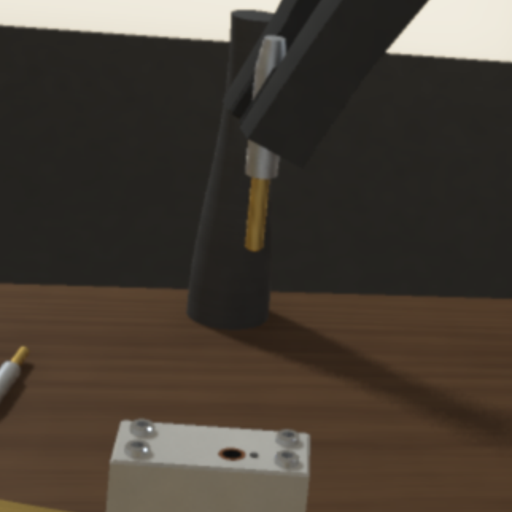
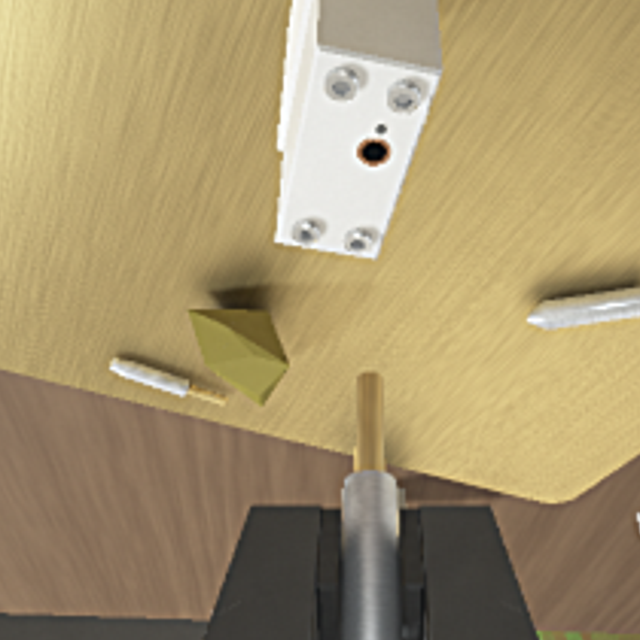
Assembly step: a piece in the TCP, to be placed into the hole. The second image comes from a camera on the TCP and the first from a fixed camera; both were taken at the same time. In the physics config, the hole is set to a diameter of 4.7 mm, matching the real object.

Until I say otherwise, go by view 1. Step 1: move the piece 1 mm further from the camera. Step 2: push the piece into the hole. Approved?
Not yet. That move goes the wrong way. Shift the piece 1 mm nearer to the camera. Then slide it straight in.
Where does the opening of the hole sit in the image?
(232, 454)
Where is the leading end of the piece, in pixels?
(253, 248)
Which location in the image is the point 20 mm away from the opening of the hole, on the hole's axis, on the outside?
(239, 376)
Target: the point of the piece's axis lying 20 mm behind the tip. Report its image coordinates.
(262, 165)
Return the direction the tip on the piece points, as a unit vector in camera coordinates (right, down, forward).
[-0.13, 0.96, 0.24]
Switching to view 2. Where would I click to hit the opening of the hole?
(374, 152)
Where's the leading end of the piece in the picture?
(370, 376)
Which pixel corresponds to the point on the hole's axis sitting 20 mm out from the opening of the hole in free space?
(374, 229)
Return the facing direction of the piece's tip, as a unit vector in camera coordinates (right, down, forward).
[0.00, -0.82, 0.57]
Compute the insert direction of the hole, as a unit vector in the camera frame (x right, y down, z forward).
[0.00, -0.82, 0.57]
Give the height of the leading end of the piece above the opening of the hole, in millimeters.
51
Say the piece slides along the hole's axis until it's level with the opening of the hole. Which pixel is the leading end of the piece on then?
(369, 150)
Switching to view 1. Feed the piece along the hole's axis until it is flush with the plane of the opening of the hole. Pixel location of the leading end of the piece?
(233, 452)
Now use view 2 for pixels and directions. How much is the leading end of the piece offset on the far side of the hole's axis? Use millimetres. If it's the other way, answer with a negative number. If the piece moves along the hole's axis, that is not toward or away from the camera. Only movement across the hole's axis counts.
0
